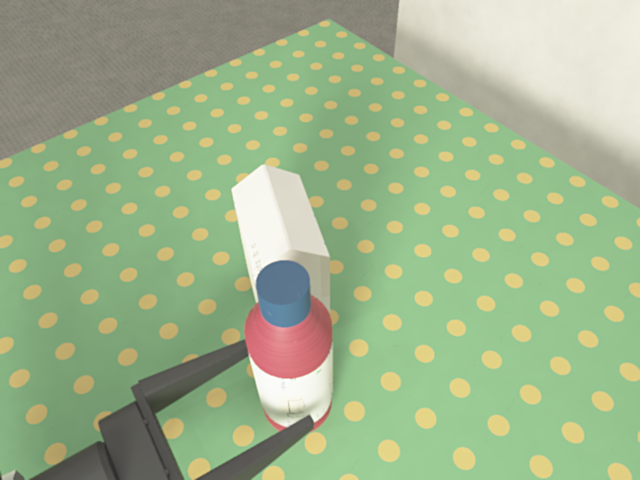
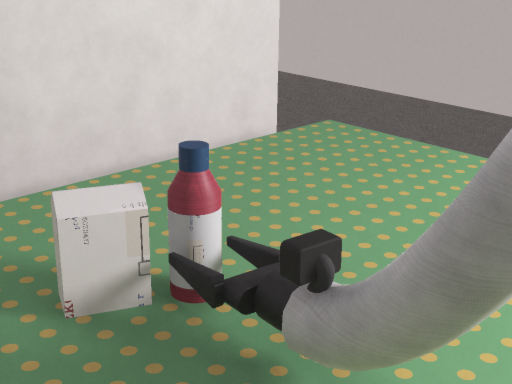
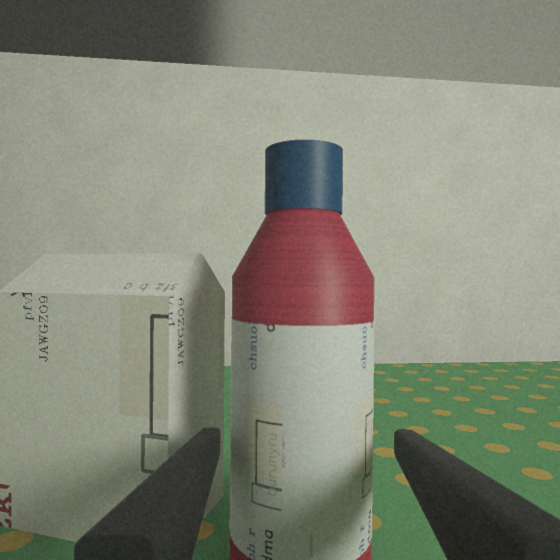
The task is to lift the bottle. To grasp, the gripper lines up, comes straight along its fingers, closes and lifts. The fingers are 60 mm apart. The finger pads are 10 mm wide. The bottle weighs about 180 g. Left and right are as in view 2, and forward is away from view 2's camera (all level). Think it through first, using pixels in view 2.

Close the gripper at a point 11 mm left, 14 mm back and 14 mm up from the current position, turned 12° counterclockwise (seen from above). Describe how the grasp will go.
Open fingertips: [163, 251] and [210, 232]
Their height above the table: 61 mm
Way in: a finger hits the bottle at [220, 238].
Answer: A finger hits the bottle on the way in.
